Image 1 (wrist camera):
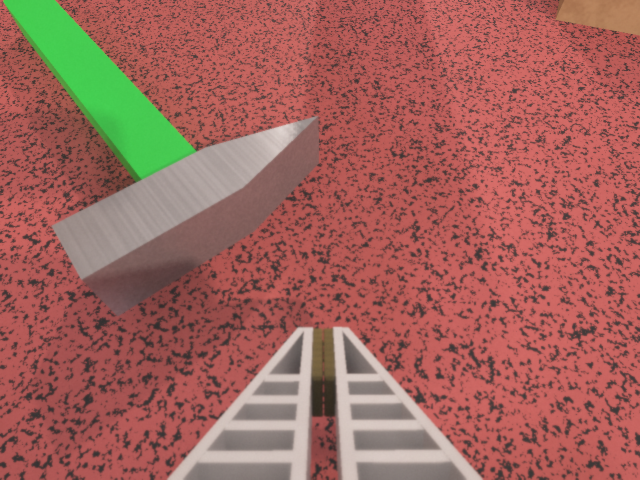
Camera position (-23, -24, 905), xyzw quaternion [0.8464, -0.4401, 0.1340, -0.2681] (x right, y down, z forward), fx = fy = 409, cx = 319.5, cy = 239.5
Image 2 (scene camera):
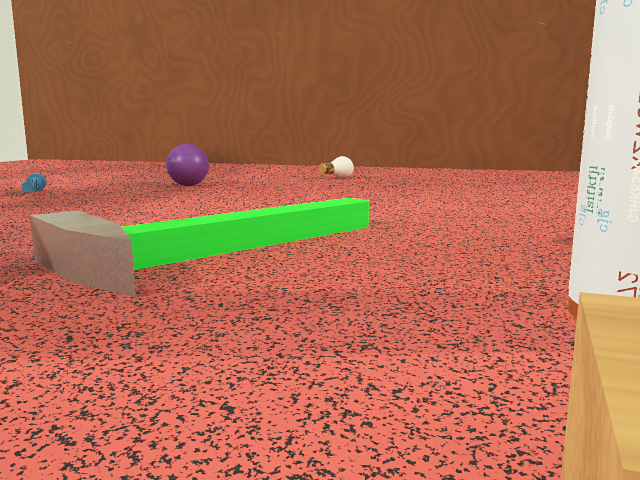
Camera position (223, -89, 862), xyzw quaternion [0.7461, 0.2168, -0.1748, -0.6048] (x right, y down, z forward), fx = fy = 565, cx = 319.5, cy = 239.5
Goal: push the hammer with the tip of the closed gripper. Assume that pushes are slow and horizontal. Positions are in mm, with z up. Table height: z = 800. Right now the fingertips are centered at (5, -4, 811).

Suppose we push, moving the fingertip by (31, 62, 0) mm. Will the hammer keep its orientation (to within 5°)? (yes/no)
no

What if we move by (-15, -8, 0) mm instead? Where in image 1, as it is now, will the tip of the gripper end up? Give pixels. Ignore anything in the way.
(313, 420)

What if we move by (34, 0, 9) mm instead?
(398, 228)
